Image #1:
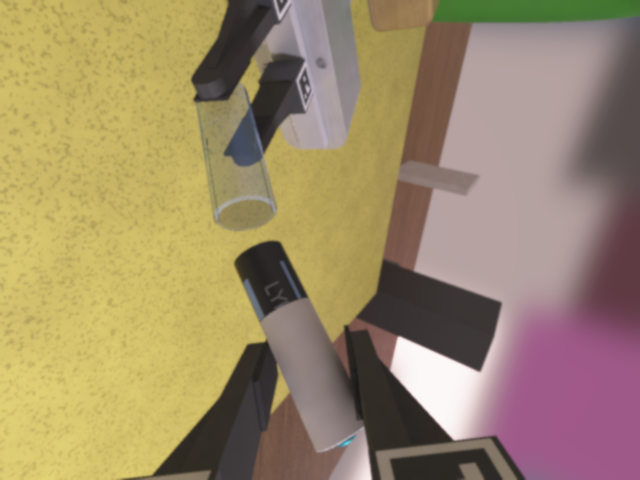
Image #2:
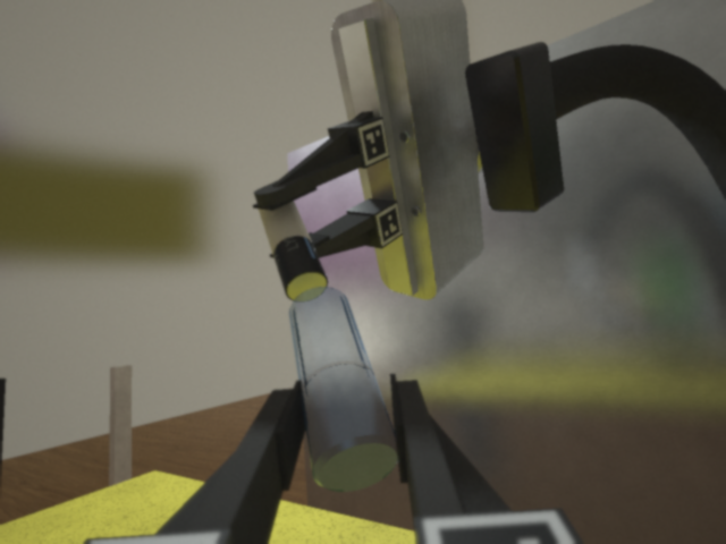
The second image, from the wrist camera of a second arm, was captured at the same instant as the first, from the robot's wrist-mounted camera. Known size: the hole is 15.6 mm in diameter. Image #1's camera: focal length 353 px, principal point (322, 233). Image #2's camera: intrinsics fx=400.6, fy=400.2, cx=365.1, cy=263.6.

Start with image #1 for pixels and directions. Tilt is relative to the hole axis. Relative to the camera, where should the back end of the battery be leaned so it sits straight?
Toward the camera
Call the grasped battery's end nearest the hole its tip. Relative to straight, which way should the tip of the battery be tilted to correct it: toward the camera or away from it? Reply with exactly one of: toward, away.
away
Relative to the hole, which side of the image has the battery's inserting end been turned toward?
Left
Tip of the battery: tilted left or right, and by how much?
Left by 12°
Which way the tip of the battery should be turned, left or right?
It should be turned to the right.
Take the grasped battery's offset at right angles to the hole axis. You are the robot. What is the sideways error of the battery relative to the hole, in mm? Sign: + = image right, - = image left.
+1 mm
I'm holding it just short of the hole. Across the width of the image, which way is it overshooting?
To the right.
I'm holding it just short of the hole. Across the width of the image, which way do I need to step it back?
To the left.
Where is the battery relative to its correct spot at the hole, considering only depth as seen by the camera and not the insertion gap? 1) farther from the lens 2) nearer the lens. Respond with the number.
1
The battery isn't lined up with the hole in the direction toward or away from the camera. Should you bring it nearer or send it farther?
Nearer
